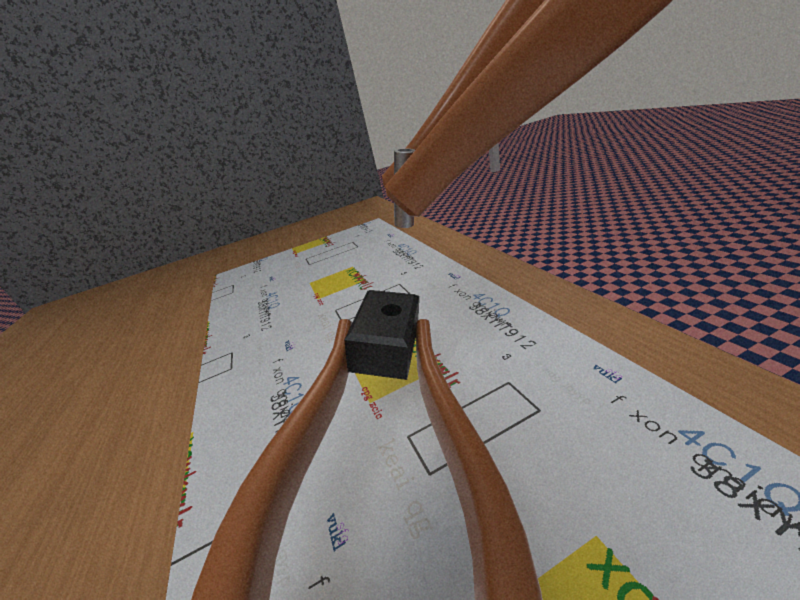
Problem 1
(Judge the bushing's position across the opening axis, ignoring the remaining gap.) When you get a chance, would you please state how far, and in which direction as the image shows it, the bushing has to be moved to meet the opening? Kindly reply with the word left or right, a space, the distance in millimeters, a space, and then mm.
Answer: left 4.9 mm

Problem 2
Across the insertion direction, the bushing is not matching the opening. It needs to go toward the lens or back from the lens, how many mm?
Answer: Toward the lens, 10.6 mm.

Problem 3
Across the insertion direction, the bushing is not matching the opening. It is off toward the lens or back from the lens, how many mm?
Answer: Back from the lens, 10.6 mm.
